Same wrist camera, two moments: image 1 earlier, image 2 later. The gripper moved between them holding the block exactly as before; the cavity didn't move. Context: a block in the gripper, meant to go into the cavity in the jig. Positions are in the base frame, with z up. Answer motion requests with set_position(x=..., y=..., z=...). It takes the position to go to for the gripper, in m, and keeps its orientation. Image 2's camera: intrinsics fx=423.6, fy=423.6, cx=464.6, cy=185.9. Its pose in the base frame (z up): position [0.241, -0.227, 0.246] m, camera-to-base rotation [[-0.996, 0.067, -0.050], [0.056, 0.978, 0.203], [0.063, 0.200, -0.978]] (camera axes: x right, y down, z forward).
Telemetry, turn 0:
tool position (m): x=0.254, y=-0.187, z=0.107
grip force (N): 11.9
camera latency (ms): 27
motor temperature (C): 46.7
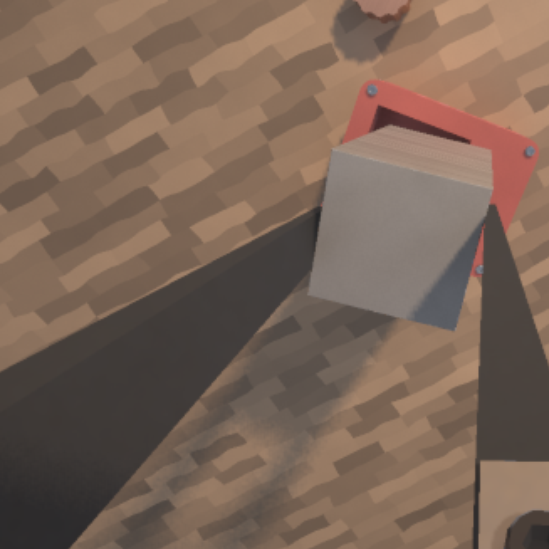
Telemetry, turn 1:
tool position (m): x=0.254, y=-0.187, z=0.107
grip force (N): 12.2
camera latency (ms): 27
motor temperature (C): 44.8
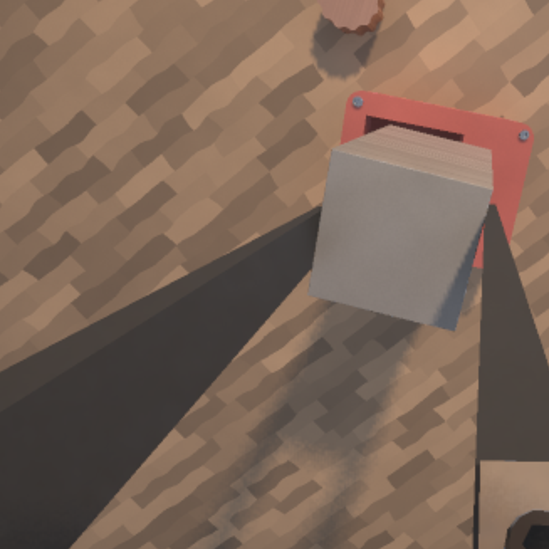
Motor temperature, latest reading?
44.8 C
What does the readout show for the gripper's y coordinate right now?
-0.187 m
